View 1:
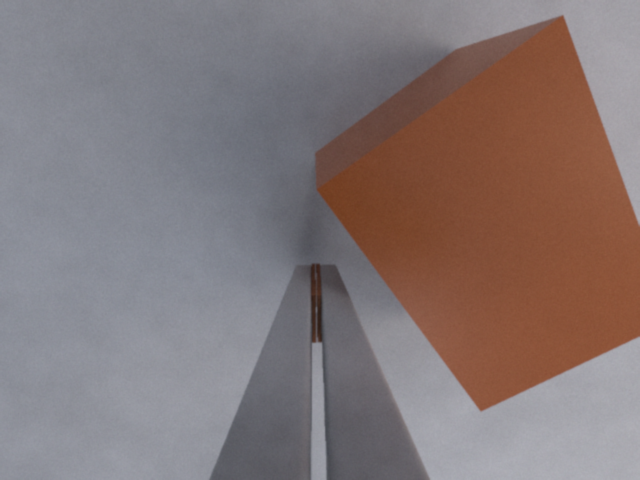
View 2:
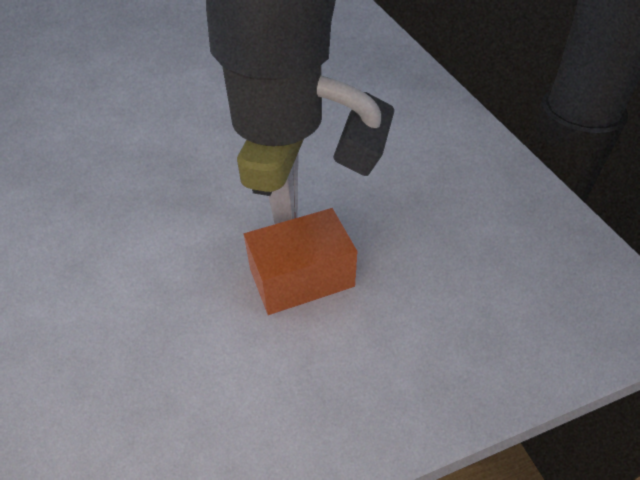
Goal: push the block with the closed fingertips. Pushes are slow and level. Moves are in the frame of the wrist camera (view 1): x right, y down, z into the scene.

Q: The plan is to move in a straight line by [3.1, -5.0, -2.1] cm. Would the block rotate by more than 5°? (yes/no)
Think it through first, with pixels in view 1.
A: The push goes from [316, 285] to [426, 114].
In view 1, it goes mostly up.
The center of mass is at [467, 224]. Projected to the push's height, it's at [454, 213].
The push's line passes left of the center of mass.
Pushing up, left of the center of mass, turns it clockwise.
Answer: yes
